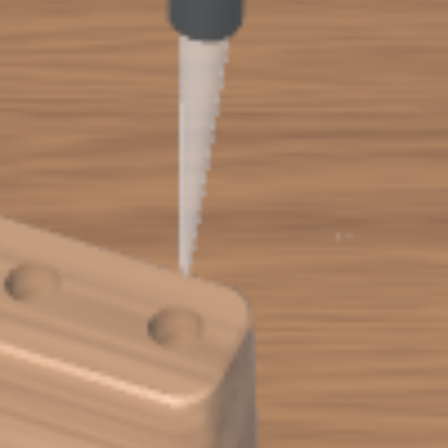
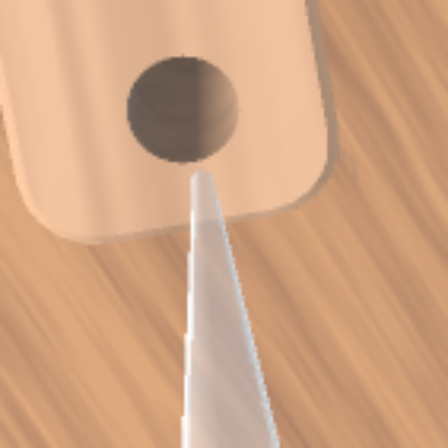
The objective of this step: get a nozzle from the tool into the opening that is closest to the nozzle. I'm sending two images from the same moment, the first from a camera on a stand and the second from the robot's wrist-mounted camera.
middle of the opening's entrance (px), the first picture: (176, 327)
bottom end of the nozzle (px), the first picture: (185, 272)
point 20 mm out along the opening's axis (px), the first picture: (169, 231)
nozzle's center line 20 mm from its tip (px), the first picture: (192, 173)
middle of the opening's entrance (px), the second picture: (183, 110)
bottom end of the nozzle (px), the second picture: (202, 179)
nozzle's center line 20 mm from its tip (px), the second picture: (217, 319)
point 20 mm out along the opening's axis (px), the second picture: (182, 209)
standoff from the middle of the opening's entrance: 0.011 m
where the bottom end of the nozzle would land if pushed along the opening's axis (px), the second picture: (201, 125)
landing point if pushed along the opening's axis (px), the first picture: (188, 324)

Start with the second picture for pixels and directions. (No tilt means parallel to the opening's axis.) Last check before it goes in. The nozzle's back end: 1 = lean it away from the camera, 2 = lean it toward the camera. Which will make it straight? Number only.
2

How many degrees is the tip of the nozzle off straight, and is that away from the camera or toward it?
5°, toward the camera

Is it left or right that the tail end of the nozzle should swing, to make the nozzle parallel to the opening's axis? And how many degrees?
2 degrees left

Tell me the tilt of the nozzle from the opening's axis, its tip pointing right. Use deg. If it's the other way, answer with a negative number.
-2

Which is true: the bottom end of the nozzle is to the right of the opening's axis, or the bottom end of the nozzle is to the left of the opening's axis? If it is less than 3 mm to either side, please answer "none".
none

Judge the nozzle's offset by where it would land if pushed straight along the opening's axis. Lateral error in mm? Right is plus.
1 mm

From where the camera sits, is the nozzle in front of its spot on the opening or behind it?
behind

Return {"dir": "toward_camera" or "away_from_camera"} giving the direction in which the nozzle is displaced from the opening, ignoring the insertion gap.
{"dir": "away_from_camera"}

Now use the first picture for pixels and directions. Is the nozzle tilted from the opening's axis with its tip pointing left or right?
left

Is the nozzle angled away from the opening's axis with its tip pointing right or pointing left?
left
